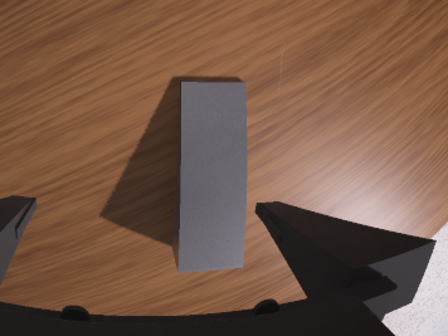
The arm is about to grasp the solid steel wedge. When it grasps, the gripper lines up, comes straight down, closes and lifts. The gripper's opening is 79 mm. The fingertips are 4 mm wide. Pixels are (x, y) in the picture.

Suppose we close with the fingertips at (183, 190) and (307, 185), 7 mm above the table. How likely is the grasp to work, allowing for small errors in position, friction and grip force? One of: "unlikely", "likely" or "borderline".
unlikely
